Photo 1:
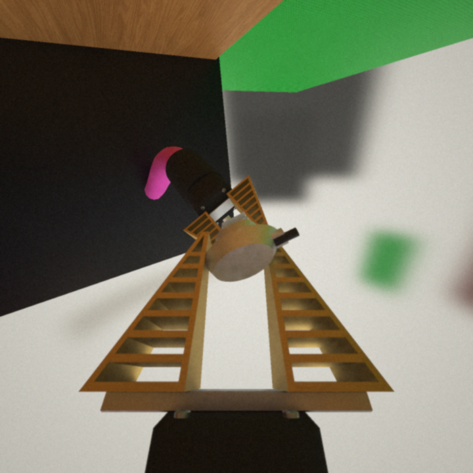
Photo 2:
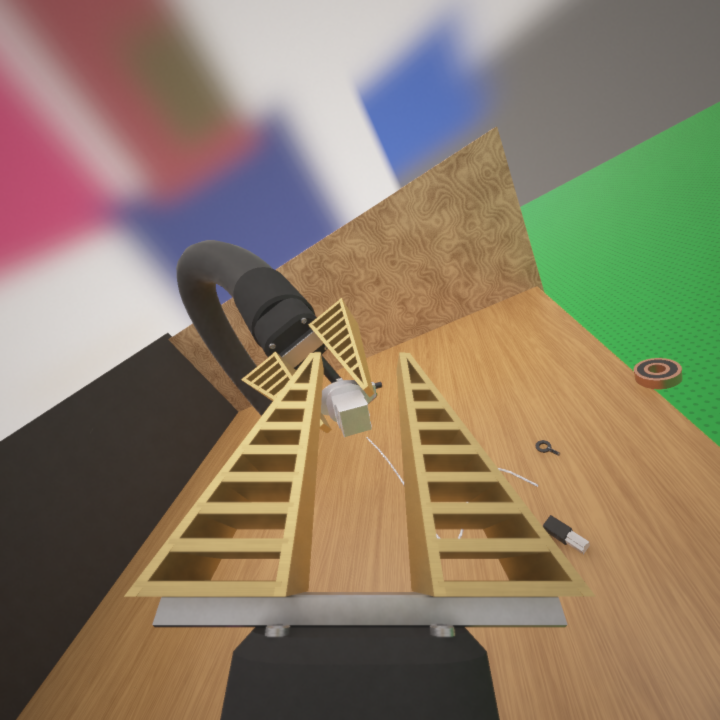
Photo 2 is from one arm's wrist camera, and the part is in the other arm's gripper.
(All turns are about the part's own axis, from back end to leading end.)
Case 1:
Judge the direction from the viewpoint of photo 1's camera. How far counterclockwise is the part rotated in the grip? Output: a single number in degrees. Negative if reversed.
27
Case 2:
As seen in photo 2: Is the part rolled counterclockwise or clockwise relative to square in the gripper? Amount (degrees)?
Clockwise, 27 deg
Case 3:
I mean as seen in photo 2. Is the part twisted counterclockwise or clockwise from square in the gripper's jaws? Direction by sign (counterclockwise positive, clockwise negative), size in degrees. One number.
-27
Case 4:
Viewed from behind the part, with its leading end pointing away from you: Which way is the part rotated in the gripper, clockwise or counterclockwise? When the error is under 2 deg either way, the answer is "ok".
Counterclockwise
